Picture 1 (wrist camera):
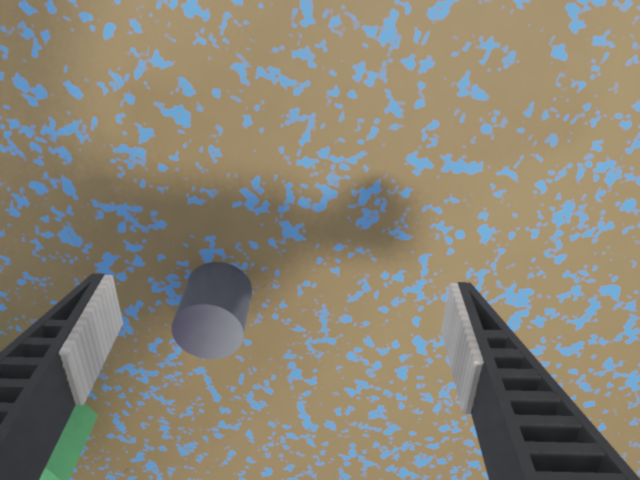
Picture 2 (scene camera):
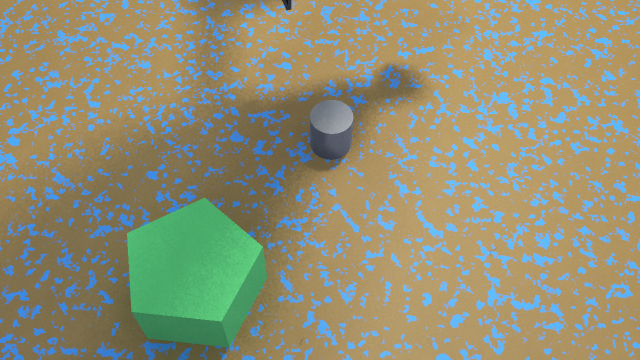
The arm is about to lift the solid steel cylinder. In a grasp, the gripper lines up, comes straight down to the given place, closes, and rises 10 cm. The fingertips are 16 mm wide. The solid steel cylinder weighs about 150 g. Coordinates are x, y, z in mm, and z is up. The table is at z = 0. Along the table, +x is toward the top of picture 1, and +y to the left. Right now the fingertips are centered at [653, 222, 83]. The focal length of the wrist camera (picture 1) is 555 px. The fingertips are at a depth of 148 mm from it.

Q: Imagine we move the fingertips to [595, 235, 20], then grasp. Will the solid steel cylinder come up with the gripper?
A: Yes

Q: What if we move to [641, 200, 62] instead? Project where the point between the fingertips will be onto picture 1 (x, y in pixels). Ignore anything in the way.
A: [358, 291]

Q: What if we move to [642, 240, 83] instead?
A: [218, 336]
